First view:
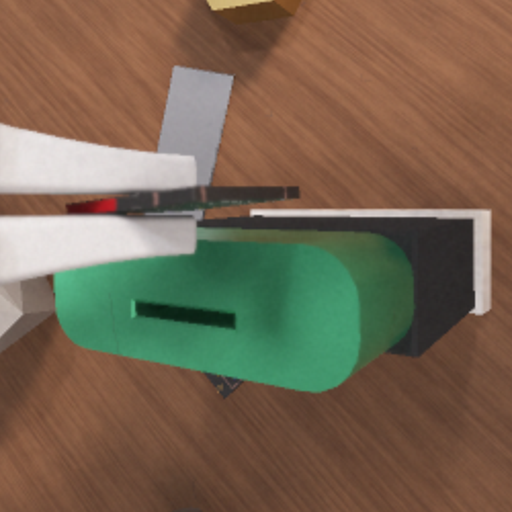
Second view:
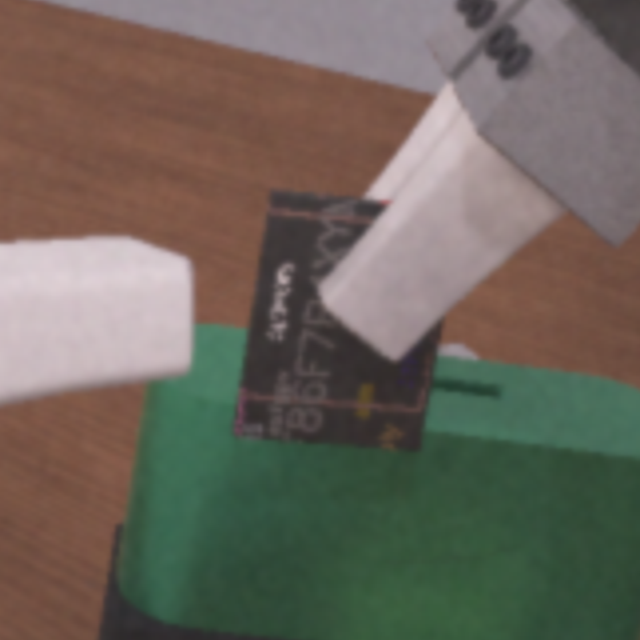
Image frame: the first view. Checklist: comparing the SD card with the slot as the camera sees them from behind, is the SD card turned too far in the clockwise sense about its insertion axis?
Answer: No
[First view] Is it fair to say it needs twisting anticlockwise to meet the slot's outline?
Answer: No
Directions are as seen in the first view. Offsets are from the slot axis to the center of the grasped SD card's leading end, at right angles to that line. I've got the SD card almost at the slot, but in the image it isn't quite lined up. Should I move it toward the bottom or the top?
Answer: bottom
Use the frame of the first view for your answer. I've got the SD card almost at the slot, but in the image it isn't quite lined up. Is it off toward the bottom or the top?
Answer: top
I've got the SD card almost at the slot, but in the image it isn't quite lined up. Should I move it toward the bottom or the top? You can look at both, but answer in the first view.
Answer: bottom
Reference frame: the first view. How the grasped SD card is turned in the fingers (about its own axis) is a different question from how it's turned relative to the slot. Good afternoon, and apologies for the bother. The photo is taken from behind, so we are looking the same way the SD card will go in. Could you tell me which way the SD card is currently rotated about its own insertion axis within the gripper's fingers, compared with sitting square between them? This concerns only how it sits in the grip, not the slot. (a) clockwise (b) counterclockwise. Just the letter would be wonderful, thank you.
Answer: b
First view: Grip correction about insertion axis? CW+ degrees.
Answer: +5.6°
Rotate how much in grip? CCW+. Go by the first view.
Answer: -5.6°
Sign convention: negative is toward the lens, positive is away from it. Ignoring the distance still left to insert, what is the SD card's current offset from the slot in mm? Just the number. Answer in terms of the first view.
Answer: -19.0
